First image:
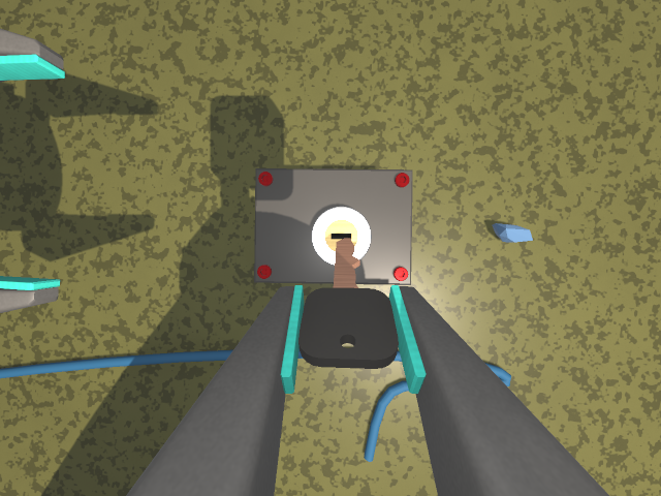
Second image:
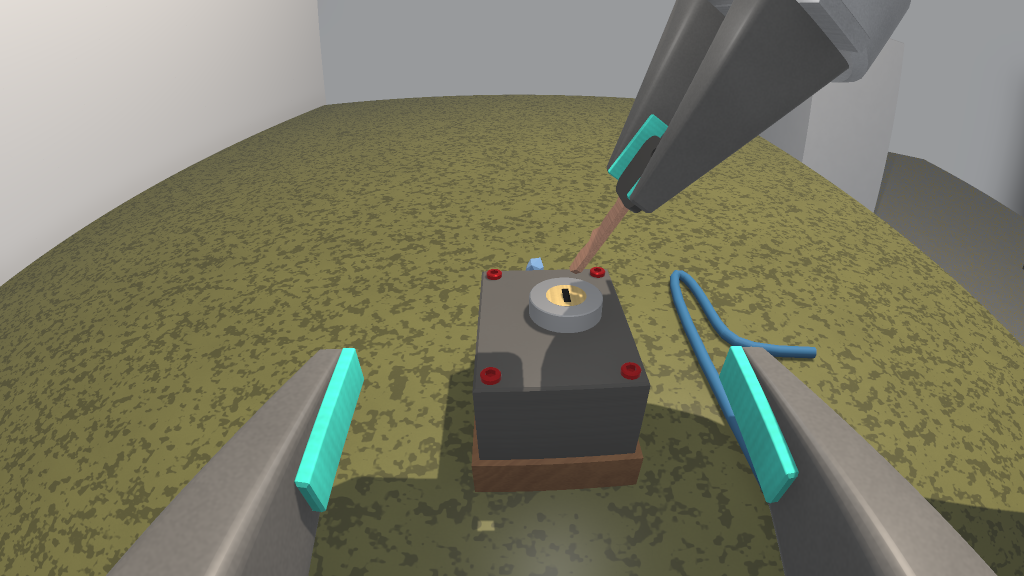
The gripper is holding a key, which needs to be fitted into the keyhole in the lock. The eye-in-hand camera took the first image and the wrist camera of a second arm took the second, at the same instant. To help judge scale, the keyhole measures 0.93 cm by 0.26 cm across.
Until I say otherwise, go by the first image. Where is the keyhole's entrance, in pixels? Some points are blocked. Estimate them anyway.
(341, 236)
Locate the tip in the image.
(347, 240)
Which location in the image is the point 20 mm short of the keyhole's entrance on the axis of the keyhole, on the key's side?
(342, 234)
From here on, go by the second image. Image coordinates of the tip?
(572, 270)
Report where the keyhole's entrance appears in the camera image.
(566, 295)
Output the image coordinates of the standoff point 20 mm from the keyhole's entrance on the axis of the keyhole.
(568, 246)
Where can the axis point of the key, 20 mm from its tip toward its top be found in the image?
(604, 228)
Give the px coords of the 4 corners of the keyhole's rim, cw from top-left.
(561, 288), (568, 288), (571, 301), (564, 302)
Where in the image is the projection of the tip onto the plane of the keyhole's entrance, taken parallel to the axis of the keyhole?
(571, 291)
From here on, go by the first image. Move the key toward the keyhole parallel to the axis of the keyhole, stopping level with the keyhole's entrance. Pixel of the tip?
(346, 241)
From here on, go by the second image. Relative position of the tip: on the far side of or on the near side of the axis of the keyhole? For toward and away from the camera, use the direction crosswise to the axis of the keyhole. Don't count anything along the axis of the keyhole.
far side
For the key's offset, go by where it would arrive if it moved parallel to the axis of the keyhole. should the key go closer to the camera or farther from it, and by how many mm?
closer to the camera, 2.6 mm
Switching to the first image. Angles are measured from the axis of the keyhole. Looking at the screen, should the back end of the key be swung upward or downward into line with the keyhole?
upward
